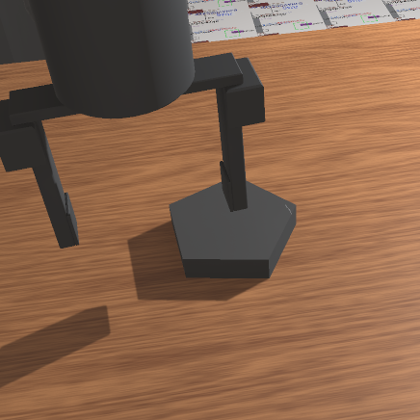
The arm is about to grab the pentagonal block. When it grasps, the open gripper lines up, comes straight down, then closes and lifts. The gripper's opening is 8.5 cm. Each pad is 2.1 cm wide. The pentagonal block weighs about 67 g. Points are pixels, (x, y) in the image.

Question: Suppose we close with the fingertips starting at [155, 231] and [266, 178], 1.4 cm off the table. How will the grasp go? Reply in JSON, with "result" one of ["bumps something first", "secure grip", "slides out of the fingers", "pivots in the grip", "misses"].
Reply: {"result": "secure grip"}
